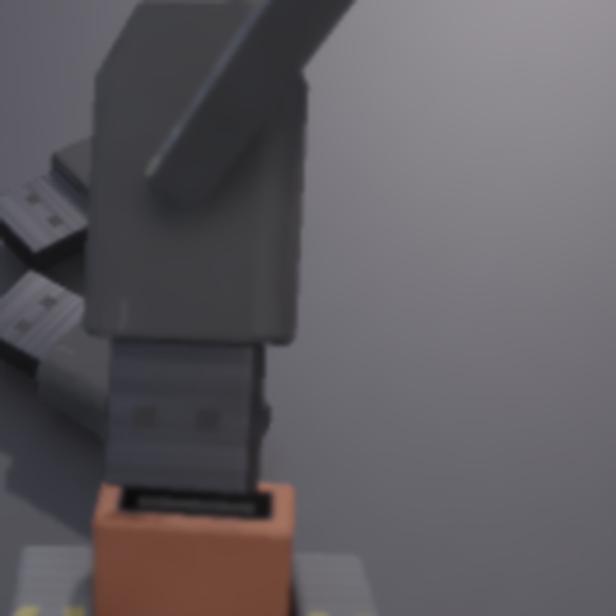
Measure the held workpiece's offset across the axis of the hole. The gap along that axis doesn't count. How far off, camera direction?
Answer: 4.0 mm too close to the camera.

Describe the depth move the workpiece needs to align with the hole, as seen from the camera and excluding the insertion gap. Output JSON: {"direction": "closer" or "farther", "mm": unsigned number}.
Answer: {"direction": "farther", "mm": 4.0}

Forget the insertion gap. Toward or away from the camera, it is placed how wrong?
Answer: Too much toward the camera

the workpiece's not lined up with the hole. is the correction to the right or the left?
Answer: to the right

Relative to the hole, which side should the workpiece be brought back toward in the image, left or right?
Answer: Right

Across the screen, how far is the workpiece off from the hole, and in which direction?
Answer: 1.2 mm to the left

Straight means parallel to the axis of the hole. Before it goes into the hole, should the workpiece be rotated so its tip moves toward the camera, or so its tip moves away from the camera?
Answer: It should be rotated so its tip moves away from the camera.

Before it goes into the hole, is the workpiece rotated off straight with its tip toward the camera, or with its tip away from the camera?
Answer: It's rotated with its tip toward the camera.
